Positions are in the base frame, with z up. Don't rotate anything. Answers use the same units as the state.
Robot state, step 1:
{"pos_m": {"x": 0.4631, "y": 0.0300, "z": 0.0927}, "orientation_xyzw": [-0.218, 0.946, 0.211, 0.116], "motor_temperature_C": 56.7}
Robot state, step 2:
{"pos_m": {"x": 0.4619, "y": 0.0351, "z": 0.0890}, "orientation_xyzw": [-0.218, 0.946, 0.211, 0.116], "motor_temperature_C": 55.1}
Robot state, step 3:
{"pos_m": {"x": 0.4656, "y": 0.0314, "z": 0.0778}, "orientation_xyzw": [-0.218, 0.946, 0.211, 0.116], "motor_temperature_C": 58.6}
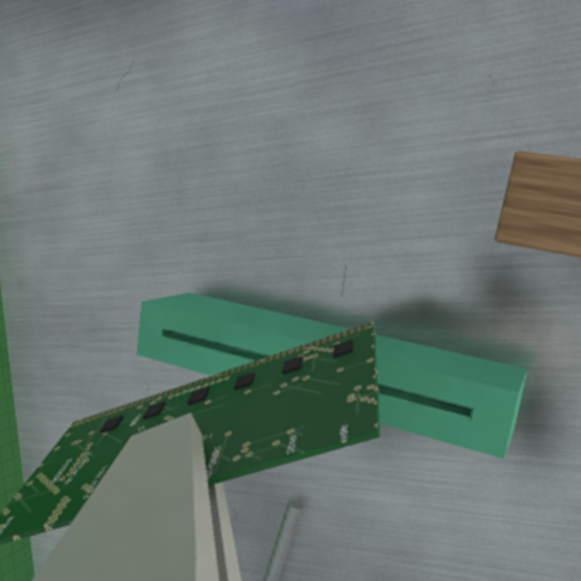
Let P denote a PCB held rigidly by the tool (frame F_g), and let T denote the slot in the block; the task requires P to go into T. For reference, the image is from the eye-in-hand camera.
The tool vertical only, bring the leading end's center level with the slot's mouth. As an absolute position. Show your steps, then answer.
Now at {"x": 0.4656, "y": 0.0314, "z": 0.0778}
Move by {"x": 0.0000, "y": 0.0000, "z": -0.0124}
x: 0.4656 + 0.0000 = 0.4656
y: 0.0314 + 0.0000 = 0.0314
z: 0.0778 - 0.0124 = 0.0654
So: {"x": 0.4656, "y": 0.0314, "z": 0.0654}
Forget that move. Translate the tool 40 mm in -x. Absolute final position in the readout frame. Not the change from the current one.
{"x": 0.4256, "y": 0.0314, "z": 0.0778}
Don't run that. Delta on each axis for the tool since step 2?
{"x": 0.0037, "y": -0.0037, "z": -0.0112}
